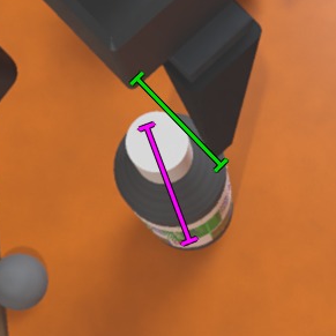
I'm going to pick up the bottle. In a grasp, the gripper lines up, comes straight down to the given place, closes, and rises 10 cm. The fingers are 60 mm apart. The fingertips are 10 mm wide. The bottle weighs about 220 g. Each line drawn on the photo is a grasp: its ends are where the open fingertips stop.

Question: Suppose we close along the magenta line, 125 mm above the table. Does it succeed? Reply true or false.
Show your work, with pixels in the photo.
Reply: Open fingertips: (146, 126) and (189, 241)
Way in: clear.
The fingers overlap it by 24 mm from their tips.
Width at the pads: 32 mm
Once gripped, the pads press on it about 20° from head-on.
Weight: about 220 g
Center of mass: (178, 185), 3 mm horizontally from the middle of where it's gripped
The pads can hold that.
Answer: true
